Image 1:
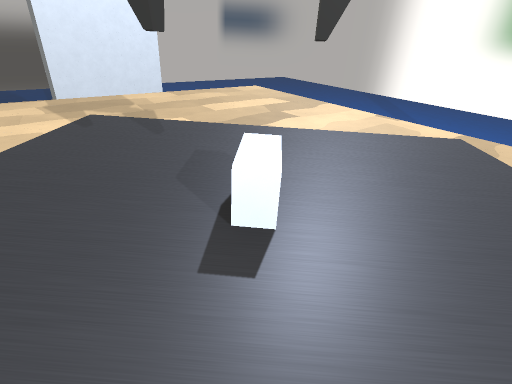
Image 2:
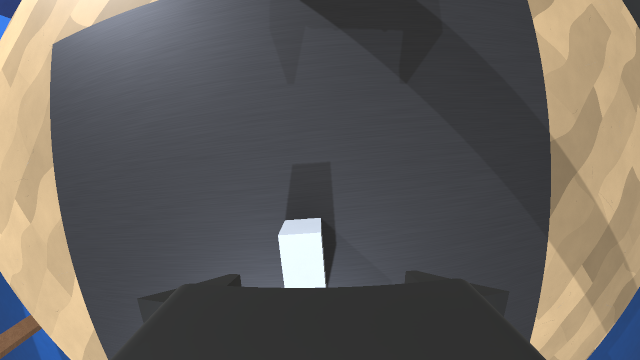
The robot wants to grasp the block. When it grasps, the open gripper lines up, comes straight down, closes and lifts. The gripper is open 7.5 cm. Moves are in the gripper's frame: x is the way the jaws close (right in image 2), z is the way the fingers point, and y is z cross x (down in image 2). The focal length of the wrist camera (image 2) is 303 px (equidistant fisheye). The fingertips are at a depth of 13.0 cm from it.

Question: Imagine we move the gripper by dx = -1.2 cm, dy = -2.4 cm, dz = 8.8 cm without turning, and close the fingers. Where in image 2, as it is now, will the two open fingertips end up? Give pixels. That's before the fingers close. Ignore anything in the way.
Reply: [252, 200] and [357, 199]

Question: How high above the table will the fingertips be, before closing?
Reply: 1.6 cm

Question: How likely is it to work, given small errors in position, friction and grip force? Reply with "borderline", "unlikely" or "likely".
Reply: unlikely
